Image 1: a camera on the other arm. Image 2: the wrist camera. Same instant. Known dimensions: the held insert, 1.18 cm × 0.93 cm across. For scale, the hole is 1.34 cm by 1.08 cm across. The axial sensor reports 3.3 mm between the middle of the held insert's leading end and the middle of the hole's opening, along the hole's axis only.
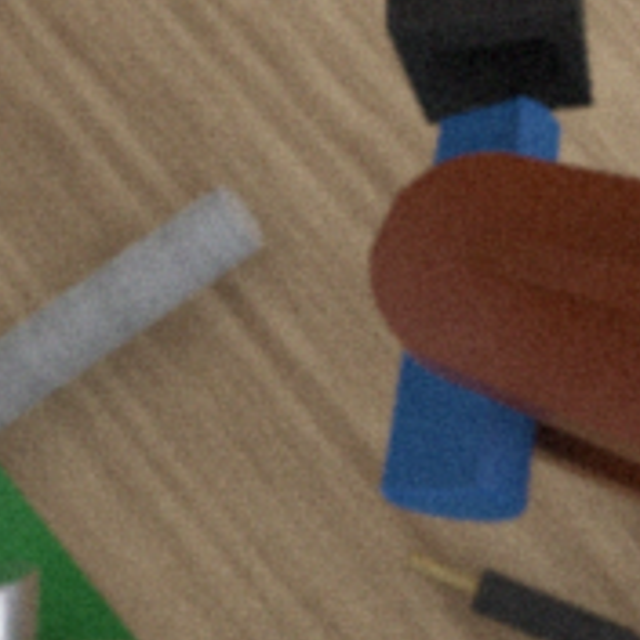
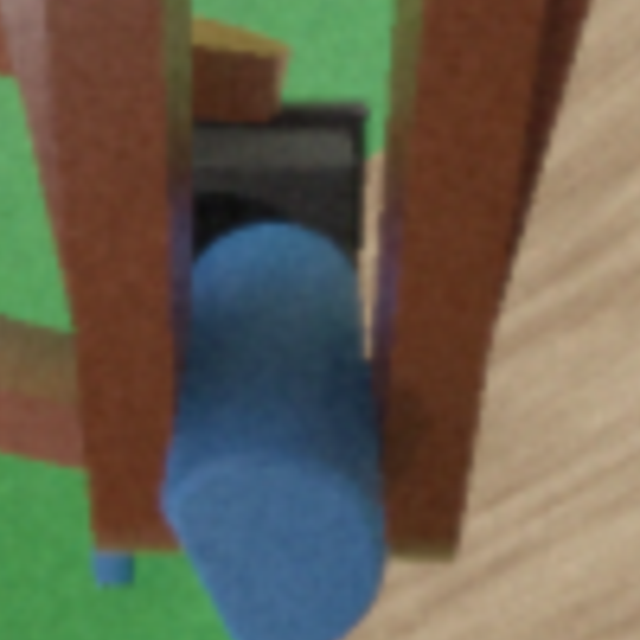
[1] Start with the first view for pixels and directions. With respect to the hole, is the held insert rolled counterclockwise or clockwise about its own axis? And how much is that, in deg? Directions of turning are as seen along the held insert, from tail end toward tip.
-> 26° counterclockwise
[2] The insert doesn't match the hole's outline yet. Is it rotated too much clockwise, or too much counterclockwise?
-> It's rotated too much counterclockwise.
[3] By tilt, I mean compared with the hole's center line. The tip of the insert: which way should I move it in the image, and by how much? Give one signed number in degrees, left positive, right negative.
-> 8°
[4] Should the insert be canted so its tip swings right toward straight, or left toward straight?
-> Left
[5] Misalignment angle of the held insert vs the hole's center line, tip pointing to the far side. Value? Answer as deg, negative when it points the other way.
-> -1
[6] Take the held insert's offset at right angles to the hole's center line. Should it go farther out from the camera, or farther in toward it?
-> Farther in toward the camera, 3.7 mm.
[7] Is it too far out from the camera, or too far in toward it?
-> Too far out from the camera, 3.7 mm.
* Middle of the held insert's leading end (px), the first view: (501, 121)
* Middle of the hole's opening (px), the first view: (495, 72)
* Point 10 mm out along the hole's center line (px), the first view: (499, 163)
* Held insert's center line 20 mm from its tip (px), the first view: (476, 319)
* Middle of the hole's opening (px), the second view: (218, 295)
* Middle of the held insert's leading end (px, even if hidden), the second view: (273, 311)
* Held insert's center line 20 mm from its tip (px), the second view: (269, 437)
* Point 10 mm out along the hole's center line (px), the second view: (212, 328)
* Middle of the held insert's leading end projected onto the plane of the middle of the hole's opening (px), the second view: (273, 300)
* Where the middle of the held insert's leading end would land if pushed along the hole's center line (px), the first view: (499, 92)
